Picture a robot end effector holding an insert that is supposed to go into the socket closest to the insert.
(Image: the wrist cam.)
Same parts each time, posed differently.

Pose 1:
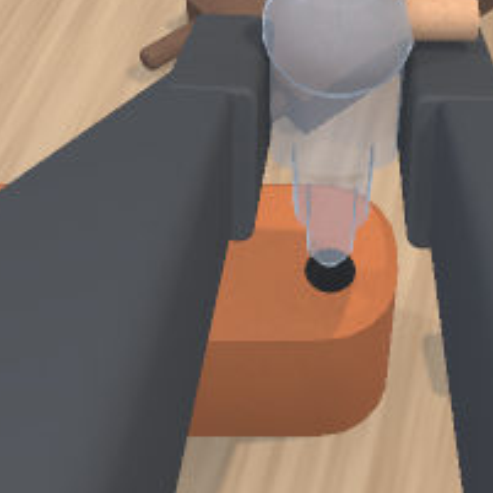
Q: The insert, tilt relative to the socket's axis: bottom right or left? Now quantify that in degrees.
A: 0°

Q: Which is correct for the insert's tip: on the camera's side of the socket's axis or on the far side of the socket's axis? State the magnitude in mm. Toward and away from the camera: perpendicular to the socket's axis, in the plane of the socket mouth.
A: 0 mm

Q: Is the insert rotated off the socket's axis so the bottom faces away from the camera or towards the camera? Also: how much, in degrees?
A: 0°

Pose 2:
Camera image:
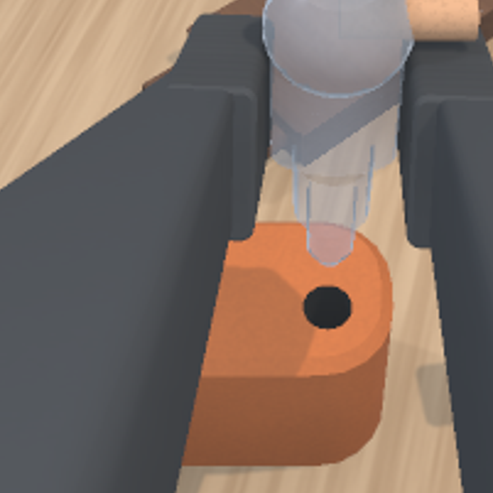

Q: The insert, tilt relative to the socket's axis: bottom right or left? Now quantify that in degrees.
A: 0°

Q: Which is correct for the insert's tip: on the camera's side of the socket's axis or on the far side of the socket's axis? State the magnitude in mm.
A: 0 mm

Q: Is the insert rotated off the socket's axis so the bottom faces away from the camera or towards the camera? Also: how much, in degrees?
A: 0°

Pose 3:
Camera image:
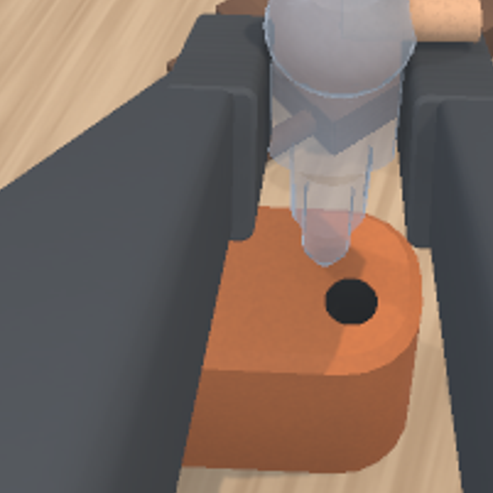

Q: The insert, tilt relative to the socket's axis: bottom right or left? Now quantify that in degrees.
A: Left, 1°

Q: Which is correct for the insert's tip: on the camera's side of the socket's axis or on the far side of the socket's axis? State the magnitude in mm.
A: Far side, 6 mm

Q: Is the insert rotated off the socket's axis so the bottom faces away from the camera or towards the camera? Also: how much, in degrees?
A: 0°

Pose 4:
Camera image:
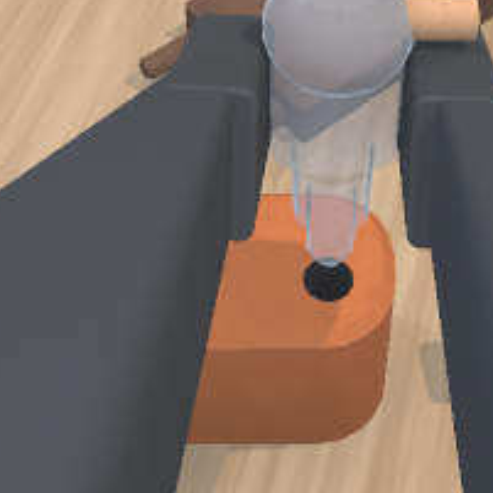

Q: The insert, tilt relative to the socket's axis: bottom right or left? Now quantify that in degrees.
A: 0°

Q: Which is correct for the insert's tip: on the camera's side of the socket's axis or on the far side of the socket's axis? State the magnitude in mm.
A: 0 mm

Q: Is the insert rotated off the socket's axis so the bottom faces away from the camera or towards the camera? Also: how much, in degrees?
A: 0°

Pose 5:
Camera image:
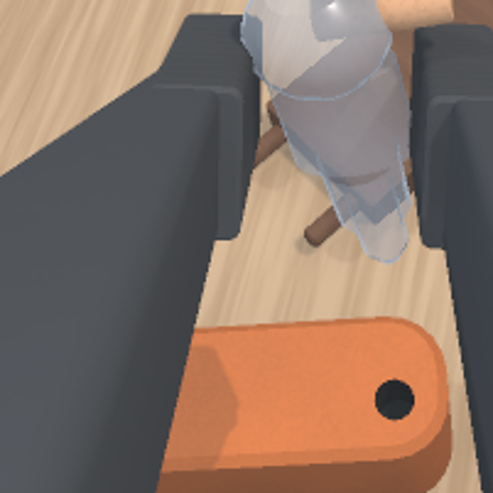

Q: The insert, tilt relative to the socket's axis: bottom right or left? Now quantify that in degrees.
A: Right, 5°

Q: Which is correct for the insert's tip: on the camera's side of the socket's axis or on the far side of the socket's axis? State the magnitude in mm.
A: Camera's side, 1 mm

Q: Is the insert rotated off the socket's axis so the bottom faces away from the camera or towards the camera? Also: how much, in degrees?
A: Towards, 10°

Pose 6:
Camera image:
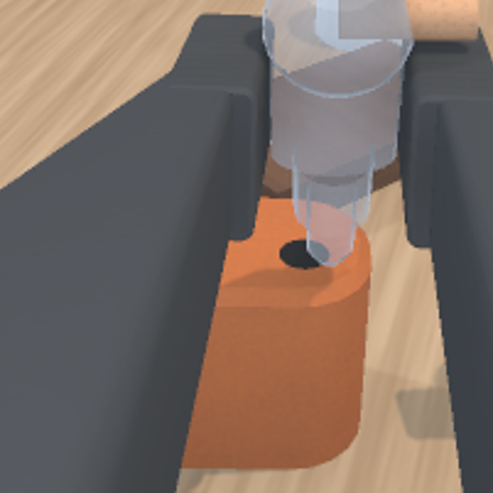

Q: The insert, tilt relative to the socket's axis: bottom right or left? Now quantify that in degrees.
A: Right, 1°

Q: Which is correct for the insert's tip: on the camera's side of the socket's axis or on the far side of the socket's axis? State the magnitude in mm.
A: Camera's side, 3 mm

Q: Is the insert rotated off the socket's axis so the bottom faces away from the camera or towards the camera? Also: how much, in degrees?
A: Away, 21°

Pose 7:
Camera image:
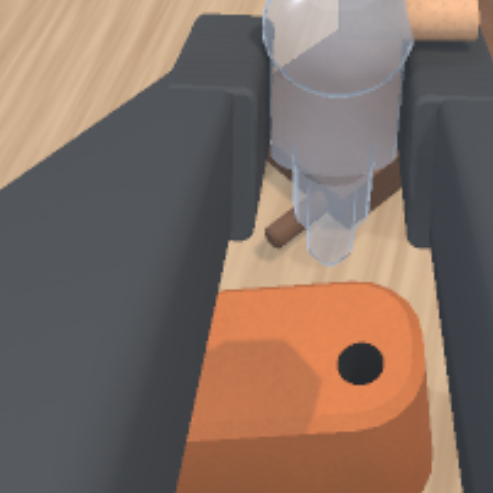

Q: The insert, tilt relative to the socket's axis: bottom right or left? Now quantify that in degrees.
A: Left, 6°

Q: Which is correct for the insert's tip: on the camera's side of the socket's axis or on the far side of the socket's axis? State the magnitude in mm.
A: Far side, 1 mm

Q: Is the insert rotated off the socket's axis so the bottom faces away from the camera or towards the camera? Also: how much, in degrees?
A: Away, 4°

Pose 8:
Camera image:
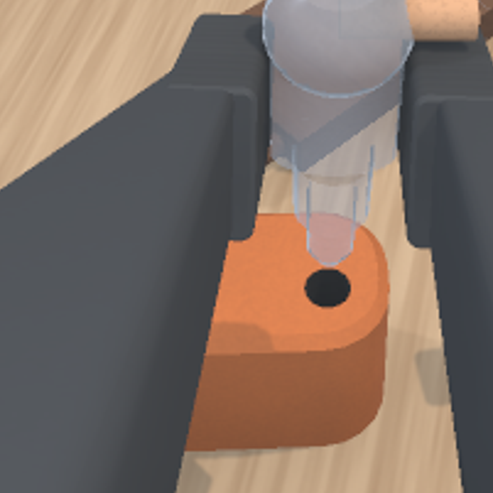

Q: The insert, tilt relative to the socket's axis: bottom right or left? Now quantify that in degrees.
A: Left, 1°

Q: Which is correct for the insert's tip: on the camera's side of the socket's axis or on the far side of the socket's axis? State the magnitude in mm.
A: Camera's side, 8 mm

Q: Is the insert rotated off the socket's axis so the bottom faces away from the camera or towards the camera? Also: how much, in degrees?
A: Away, 3°
